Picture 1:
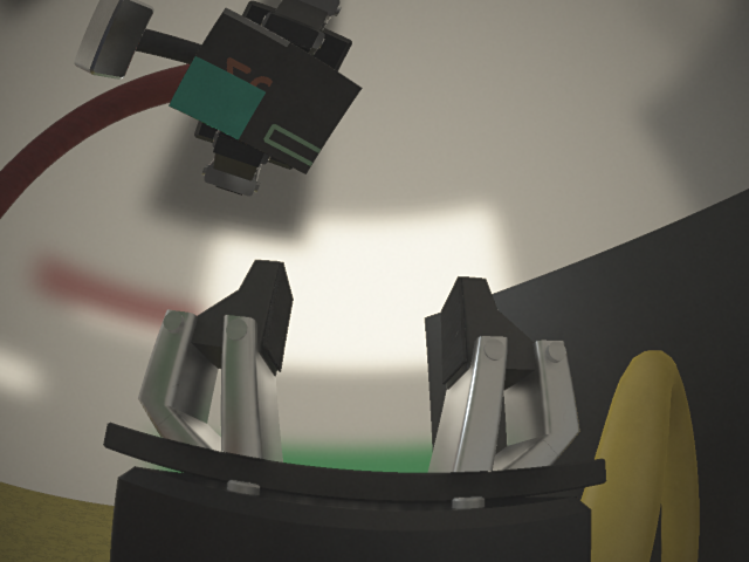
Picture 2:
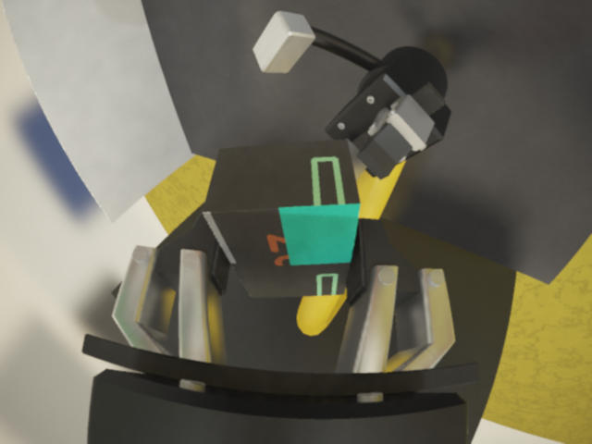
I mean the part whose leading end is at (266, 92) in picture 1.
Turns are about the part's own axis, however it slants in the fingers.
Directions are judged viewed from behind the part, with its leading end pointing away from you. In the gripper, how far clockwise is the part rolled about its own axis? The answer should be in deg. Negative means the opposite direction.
-9
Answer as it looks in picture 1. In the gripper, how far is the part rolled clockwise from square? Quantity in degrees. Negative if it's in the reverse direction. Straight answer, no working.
9
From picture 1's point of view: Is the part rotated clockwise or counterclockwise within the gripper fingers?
Clockwise
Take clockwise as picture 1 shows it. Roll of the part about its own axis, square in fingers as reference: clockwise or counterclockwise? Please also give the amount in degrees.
9° clockwise
